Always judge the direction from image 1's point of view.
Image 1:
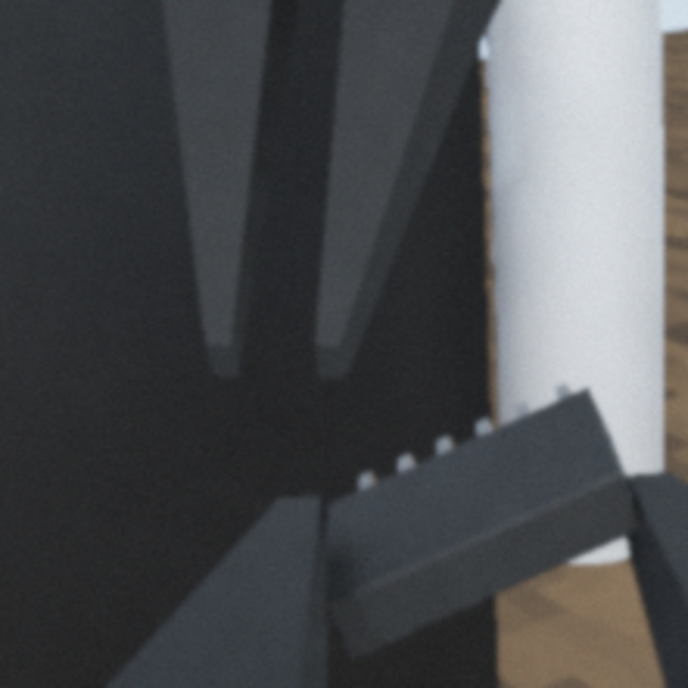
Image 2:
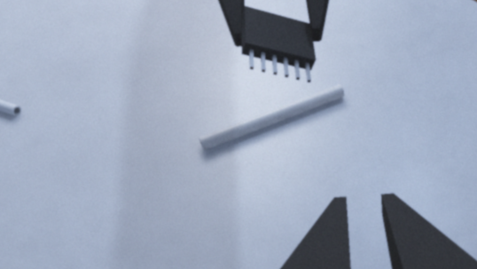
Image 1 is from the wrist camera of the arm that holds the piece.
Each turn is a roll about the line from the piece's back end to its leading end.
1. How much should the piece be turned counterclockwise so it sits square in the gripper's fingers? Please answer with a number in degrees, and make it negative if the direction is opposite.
-22
